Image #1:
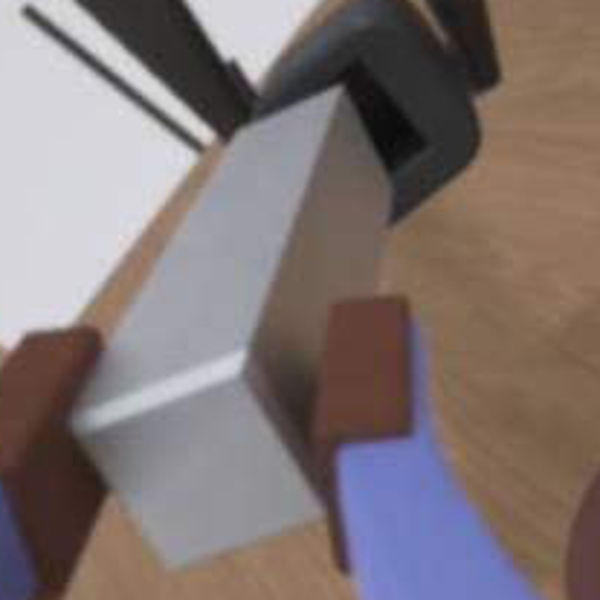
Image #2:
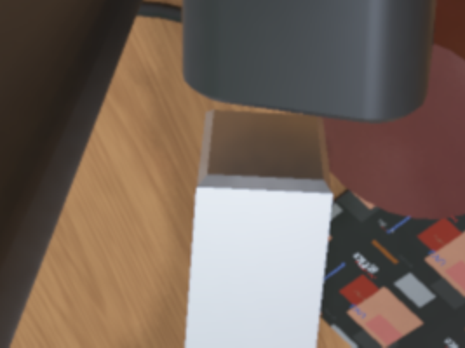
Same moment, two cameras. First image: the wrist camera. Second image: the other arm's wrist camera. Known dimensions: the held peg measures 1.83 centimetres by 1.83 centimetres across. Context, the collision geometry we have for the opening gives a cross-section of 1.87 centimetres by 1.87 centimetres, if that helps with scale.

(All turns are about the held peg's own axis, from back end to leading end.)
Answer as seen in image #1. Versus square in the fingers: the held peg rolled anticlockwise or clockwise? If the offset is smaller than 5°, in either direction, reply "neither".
anticlockwise
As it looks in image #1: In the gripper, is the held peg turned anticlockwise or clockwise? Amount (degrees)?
18° anticlockwise
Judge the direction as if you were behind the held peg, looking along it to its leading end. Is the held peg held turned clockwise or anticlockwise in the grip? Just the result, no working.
anticlockwise
